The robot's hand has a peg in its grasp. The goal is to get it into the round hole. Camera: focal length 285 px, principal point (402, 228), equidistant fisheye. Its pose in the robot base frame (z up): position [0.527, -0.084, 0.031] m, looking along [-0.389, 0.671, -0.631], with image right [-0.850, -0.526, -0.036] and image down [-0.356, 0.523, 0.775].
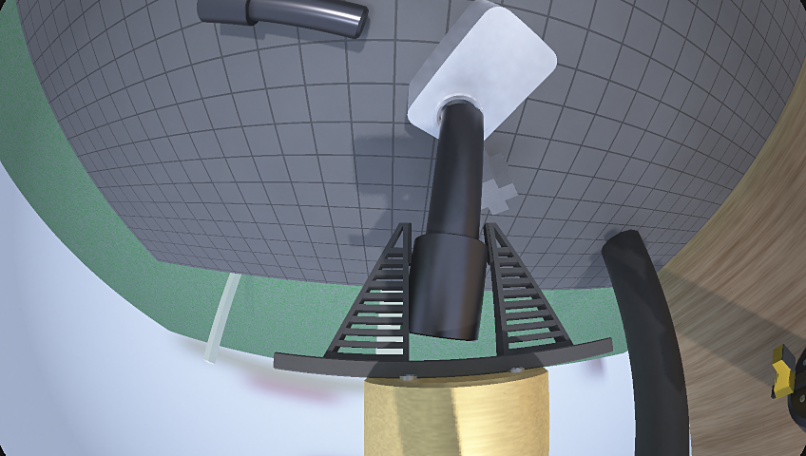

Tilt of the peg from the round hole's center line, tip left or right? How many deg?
Right, 14°

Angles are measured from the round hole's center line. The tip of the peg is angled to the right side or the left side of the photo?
It is angled to the right side.

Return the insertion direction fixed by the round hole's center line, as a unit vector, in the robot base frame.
[0.00, 0.00, -1.00]

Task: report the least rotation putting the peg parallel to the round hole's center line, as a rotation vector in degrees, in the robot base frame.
[21, 4, 0]

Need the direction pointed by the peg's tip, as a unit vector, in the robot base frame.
[0.07, -0.36, -0.93]

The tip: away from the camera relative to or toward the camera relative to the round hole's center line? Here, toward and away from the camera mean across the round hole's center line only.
Toward

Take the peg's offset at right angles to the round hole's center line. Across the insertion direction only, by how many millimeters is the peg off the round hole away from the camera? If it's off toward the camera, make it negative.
-9 mm

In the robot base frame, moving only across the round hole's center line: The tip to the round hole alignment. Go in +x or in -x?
-x

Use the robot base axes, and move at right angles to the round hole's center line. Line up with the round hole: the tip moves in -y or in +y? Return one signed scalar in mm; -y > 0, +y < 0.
-7

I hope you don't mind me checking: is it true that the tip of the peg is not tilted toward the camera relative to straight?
No

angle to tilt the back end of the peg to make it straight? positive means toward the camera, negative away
+17°

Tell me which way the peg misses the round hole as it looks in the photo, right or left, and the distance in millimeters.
Right, 2 millimeters

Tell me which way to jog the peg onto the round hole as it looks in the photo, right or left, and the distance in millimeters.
Left, 2 millimeters
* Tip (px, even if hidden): (462, 115)
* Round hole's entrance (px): (459, 117)
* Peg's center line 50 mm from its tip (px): (455, 202)
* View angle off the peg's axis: 47°
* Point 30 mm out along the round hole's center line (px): (466, 147)
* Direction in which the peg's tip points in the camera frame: [0.16, -0.93, 0.32]
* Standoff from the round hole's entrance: 14 mm
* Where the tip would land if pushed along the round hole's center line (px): (459, 103)
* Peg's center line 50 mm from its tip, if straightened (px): (478, 178)
